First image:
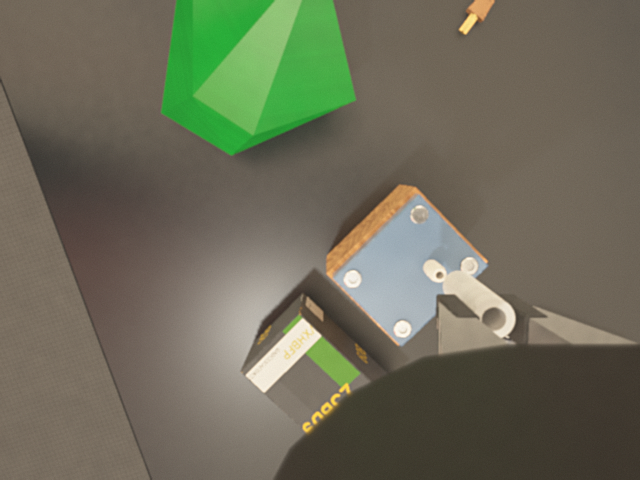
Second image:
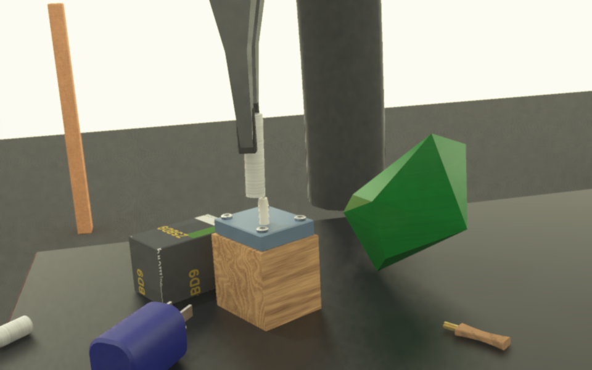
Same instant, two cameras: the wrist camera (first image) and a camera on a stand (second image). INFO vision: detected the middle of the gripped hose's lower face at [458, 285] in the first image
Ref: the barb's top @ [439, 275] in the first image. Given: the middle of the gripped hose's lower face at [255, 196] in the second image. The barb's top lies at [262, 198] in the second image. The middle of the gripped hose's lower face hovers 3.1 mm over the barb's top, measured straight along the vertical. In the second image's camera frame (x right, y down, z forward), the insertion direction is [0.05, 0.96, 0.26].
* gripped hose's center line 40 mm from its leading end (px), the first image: [488, 313]
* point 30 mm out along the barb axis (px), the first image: [460, 294]
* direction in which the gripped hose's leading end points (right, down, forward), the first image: [0.06, -0.10, 0.99]
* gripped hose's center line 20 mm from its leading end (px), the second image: [254, 160]
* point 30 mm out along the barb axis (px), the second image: [259, 146]
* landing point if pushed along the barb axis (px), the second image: [255, 201]
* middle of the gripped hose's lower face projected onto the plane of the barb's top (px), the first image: [456, 284]

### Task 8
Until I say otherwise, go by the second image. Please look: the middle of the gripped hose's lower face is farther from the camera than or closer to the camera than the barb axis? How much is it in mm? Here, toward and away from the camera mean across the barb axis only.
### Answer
closer, 5.4 mm

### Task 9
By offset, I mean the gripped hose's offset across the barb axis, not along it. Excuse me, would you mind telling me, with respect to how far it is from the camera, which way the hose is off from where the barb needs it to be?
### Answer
Too near the camera

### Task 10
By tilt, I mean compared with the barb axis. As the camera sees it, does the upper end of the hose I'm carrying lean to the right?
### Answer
Yes

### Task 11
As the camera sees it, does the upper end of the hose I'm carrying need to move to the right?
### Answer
No

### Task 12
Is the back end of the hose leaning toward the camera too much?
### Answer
No

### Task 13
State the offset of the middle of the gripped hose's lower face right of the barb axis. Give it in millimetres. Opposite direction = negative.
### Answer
-4.0
